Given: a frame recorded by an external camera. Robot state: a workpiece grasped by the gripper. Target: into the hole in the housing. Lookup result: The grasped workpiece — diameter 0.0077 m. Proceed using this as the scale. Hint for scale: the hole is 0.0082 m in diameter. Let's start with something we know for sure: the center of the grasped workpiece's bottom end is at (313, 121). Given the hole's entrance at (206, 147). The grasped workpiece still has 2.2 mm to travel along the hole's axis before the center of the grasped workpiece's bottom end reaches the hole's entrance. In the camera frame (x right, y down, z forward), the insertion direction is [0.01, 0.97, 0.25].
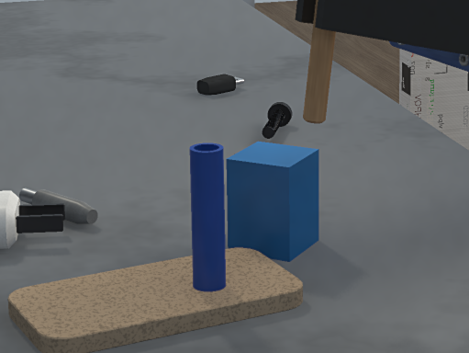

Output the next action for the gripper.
Swing the workpiece's rear end 6.5 degrees left, pivoting on its bottom. Shift the workpiece 35.4 mm left and 22.6 mm towards the camera. Then guide it straight in.
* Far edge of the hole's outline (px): (206, 144)
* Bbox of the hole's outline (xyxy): [193, 144, 219, 151]
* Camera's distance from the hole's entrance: 46.1 cm
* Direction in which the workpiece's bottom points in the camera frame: [-0.11, 0.97, 0.22]
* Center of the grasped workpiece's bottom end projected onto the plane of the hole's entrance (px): (313, 127)
